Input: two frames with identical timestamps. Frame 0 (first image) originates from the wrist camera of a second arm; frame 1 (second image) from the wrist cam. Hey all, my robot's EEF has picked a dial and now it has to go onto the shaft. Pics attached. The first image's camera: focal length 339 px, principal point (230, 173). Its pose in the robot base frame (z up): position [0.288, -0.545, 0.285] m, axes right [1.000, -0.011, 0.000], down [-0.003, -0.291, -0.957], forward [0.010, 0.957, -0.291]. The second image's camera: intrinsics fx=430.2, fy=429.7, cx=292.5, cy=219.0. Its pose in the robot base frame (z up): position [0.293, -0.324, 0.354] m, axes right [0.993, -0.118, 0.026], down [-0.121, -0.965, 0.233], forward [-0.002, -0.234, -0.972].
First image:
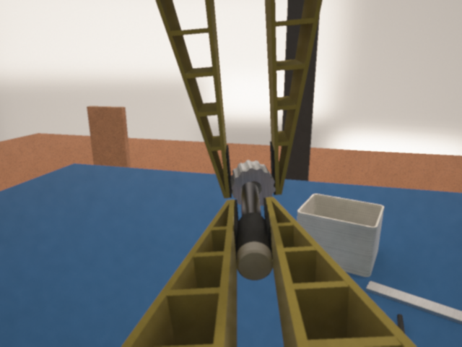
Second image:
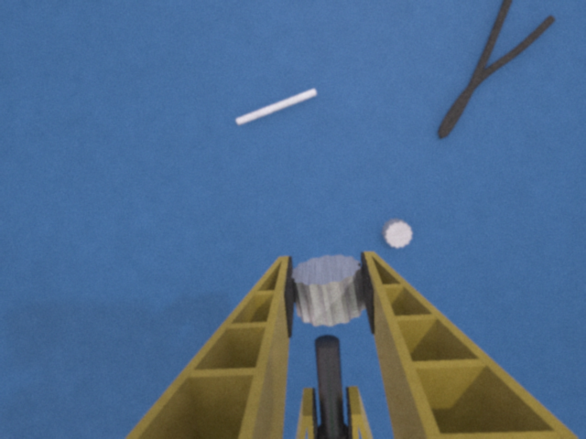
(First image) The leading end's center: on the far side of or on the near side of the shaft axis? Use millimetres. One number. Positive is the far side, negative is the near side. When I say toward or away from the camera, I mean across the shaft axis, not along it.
+4
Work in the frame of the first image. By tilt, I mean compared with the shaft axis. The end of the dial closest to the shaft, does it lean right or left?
It leans right.
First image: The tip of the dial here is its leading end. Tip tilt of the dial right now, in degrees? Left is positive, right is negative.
-6°
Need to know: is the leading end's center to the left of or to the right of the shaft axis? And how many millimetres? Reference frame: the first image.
right, 2 mm
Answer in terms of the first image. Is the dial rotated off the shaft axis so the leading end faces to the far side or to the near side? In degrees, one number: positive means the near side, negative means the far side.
0
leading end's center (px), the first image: (253, 188)
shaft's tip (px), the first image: (249, 190)
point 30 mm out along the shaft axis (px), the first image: (248, 169)
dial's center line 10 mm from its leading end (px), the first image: (251, 181)
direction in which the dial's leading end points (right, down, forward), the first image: [0.07, 0.33, -0.94]
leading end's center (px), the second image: (331, 307)
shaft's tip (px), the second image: (327, 341)
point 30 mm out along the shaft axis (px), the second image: (321, 253)
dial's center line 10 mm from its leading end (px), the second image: (326, 279)
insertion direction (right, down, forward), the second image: [0.08, 0.96, 0.28]
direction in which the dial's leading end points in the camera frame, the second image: [0.18, 0.94, 0.27]
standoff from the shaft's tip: 10 mm
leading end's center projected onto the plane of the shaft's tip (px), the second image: (333, 334)
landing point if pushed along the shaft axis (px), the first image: (254, 196)
